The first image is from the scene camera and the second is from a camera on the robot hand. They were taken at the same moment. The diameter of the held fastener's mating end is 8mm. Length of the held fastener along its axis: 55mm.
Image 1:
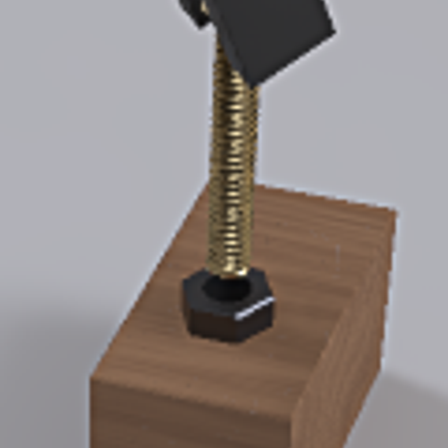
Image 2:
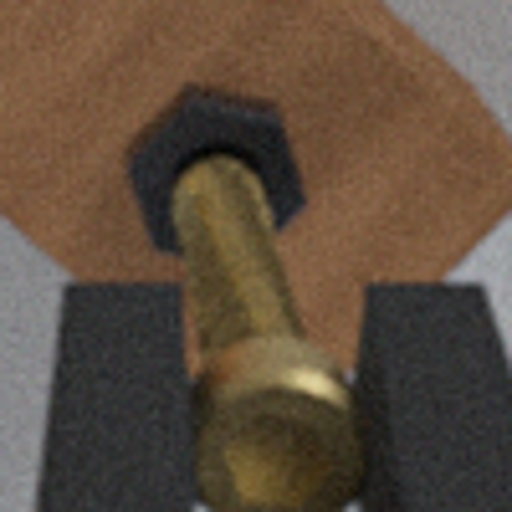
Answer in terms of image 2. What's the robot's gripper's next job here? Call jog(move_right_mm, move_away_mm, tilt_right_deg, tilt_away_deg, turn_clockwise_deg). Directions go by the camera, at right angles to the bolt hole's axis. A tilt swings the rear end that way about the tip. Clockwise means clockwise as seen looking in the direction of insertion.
jog(0.3, 0.2, 0, 0, 0)
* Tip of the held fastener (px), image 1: (228, 265)
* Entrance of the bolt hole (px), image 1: (227, 287)
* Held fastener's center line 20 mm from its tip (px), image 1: (233, 162)
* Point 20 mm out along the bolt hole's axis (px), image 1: (231, 186)
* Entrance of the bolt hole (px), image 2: (218, 187)
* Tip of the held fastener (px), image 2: (218, 201)
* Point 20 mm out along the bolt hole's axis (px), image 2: (235, 262)
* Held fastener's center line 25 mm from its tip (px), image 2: (241, 300)
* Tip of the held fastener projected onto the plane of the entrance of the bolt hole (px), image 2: (214, 186)
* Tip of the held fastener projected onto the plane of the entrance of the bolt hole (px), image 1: (227, 286)
